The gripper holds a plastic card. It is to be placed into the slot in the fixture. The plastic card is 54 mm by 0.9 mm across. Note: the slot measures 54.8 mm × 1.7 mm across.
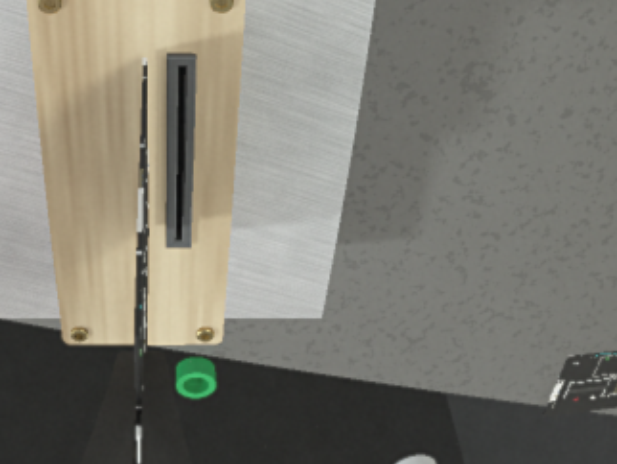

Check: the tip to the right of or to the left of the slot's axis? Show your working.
Tip at (146, 151), slot at (180, 161)
Gap along the axis ≈ 0.3 mm
Pushed straight in, it lands at (146, 150)
Its miss has a component of 34.0 px left
Scale that way ≈ 3.96 px/mm
Offset = 34.0 / 3.96 = 8.6 mm
So: Left
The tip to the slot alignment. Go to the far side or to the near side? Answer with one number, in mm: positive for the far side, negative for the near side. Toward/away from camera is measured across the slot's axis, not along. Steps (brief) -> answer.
Tip at (146, 151), slot at (180, 161)
Gap along the axis ≈ 0.3 mm
Pushed straight in, it lands at (146, 150)
Its miss has a component of 10.7 px to the near side
Scale that way ≈ 3.21 px/mm
Offset = 10.7 / 3.21 = 3.3 mm
So: 3.3
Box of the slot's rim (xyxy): [175, 69, 185, 240]
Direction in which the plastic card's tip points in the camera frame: [0.00, -0.67, 0.74]
